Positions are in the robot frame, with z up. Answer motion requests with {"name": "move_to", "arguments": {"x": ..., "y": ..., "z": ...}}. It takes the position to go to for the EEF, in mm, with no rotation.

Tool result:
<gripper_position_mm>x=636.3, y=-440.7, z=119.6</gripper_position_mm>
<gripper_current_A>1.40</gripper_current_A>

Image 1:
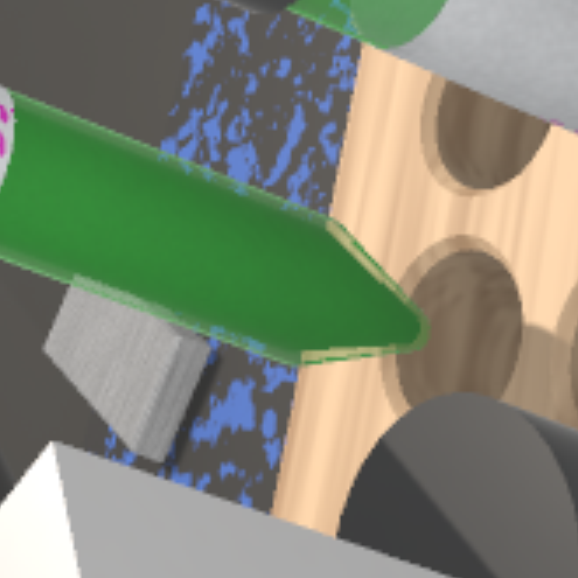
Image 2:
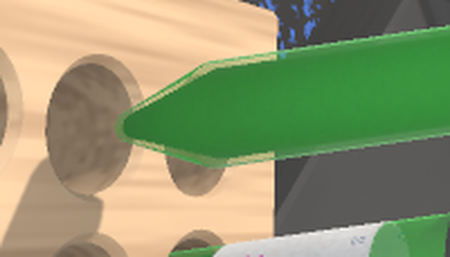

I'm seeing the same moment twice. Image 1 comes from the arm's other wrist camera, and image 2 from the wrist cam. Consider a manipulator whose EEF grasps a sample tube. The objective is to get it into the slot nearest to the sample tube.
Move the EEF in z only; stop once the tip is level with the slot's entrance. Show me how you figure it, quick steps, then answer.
Now at x=636.3, y=-440.7, z=119.6
Move by x=0.0, y=0.0, z=-3.5
x: 636.3 + 0.0 = 636.3
y: -440.7 + 0.0 = -440.7
z: 119.6 - 3.5 = 116.1
Answer: {"name": "move_to", "arguments": {"x": 636.3, "y": -440.7, "z": 116.1}}
